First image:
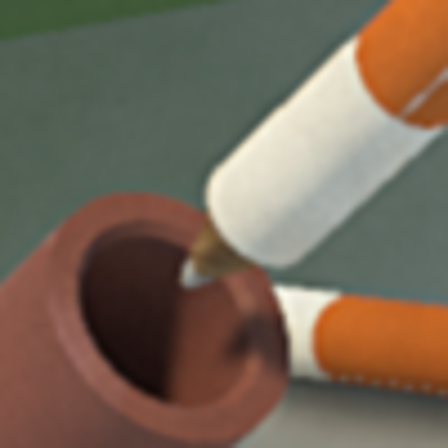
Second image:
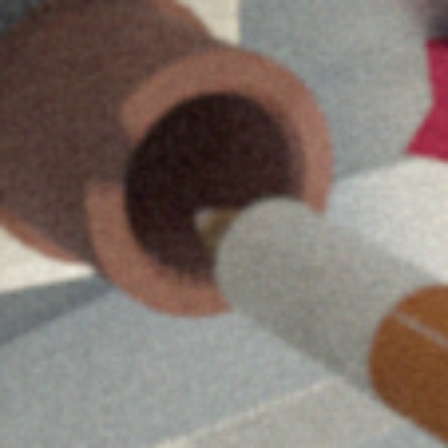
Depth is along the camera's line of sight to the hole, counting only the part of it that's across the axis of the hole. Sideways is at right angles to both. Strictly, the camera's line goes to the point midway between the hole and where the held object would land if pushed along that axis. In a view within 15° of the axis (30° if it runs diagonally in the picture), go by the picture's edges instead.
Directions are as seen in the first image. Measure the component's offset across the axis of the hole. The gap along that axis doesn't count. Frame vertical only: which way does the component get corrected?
Toward the bottom
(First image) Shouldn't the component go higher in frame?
No
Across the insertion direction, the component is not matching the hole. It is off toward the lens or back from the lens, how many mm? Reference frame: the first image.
Back from the lens, 2.9 mm.
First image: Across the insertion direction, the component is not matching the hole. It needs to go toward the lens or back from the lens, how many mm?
Toward the lens, 2.9 mm.
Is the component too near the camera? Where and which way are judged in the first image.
No
